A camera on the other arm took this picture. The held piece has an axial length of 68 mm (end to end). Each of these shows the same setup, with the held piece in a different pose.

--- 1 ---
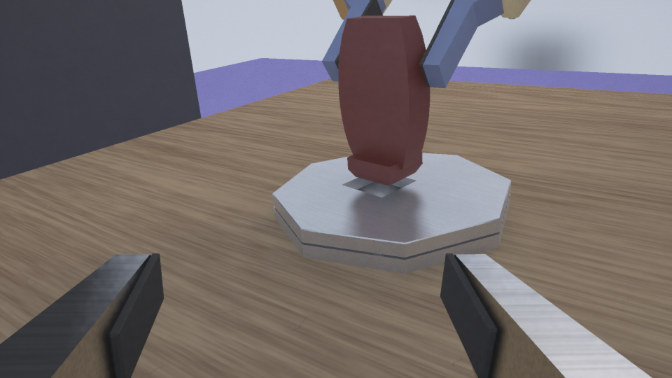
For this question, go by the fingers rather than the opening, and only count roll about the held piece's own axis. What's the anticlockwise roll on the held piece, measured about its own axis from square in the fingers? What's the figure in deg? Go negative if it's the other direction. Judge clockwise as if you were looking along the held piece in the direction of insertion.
-9
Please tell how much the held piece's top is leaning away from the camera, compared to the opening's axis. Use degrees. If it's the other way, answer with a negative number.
0
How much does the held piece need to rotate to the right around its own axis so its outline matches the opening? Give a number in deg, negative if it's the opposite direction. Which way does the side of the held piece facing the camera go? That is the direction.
-2
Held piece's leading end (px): (385, 174)

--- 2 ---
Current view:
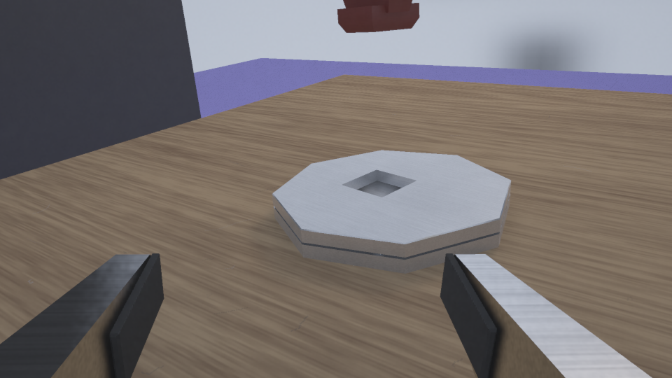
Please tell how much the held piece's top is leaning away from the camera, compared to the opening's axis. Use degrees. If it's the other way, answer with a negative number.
4
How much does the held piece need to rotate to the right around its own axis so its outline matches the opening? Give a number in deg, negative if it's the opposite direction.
11
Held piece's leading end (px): (378, 30)

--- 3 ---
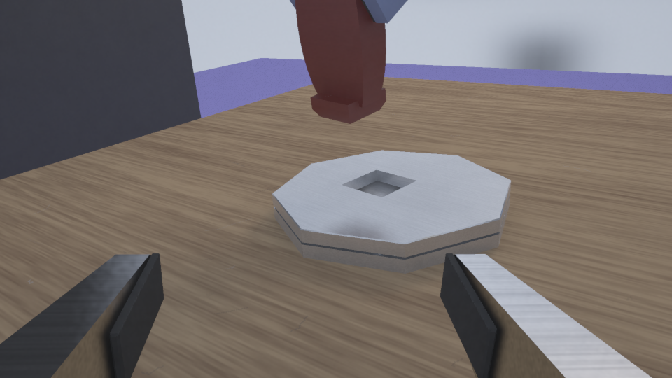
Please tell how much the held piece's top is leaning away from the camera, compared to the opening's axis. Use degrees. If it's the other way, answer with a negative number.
-6
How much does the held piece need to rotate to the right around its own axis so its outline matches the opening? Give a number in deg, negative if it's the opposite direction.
1
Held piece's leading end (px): (350, 113)

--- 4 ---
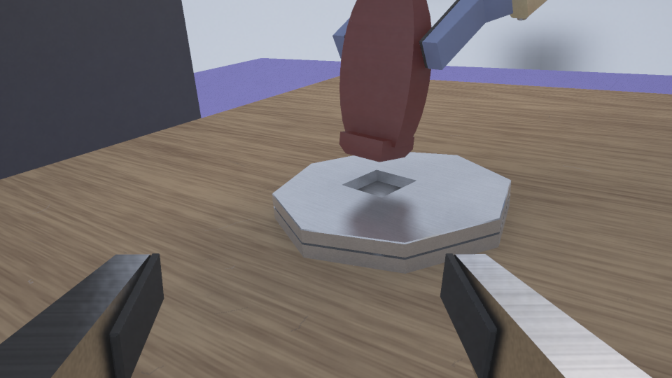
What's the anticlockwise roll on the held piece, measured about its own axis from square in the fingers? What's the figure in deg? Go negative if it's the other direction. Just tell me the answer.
-1
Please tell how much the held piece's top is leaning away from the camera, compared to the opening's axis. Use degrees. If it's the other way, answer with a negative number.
7
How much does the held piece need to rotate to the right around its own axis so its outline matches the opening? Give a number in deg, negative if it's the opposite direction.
-4
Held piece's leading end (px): (375, 155)

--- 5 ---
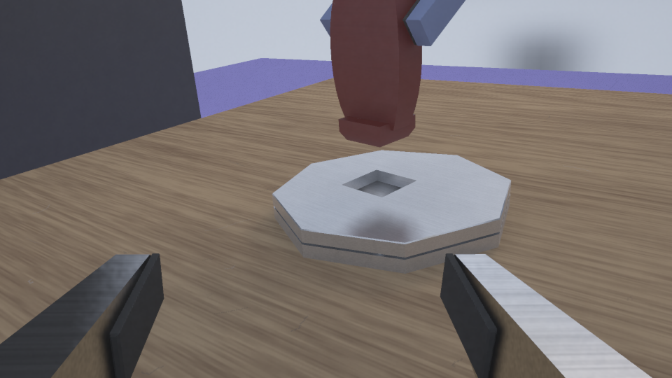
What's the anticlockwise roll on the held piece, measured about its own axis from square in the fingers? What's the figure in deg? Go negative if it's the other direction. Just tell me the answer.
0
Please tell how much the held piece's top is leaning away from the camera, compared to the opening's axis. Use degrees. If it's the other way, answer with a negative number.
0
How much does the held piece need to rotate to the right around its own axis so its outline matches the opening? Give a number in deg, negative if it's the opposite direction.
0
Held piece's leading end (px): (377, 138)

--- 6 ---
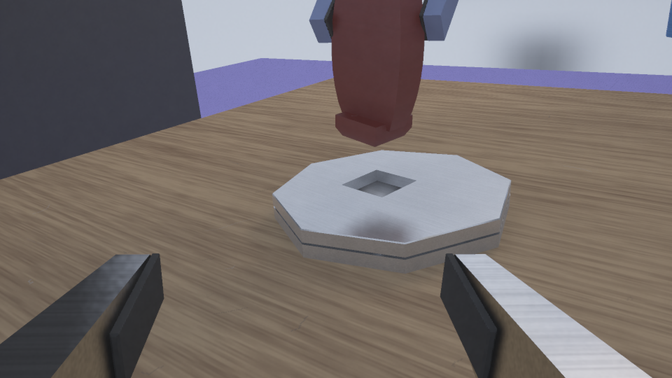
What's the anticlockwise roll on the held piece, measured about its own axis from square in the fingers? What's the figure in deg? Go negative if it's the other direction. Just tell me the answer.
-22
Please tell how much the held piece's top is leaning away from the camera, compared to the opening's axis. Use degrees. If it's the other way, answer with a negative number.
-4
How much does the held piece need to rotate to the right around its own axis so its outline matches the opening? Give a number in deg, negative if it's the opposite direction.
1
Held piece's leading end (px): (373, 135)

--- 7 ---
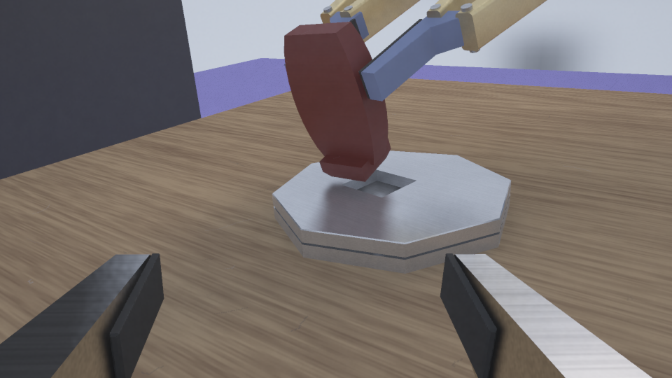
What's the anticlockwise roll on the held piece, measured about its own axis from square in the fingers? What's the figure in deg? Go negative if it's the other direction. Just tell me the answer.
9
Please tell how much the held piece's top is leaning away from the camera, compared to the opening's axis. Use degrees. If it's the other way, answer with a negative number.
-13
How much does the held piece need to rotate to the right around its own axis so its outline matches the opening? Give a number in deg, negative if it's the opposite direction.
-8
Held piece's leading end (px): (359, 167)

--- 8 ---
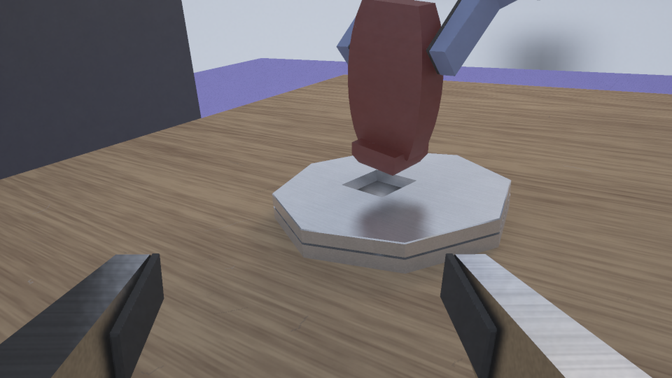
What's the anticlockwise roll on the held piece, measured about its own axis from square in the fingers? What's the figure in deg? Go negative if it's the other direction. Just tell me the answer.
0
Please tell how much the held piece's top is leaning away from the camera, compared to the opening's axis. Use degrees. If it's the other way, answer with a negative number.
-6
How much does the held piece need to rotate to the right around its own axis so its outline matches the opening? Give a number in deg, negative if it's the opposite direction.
-1
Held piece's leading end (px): (389, 162)
